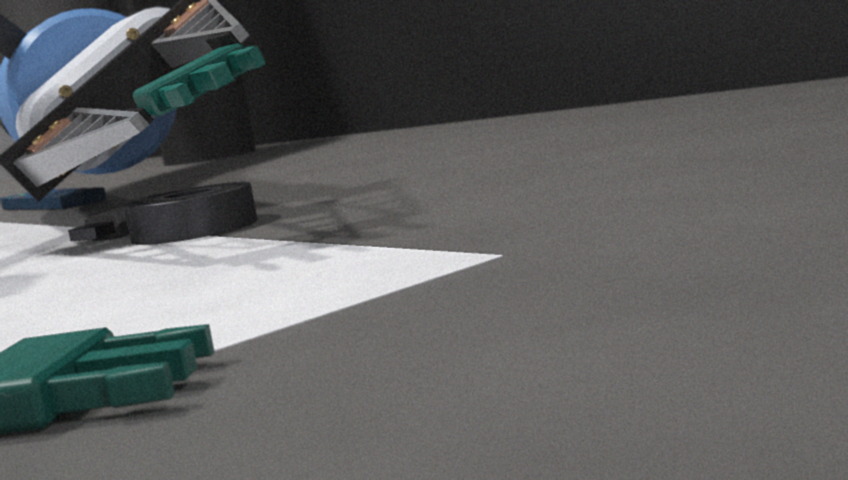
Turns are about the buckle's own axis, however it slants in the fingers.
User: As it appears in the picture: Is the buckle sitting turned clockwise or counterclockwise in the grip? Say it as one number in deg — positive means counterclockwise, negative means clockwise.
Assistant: -14

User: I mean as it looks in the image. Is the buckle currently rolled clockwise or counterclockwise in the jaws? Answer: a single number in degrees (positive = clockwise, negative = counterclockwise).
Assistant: +14
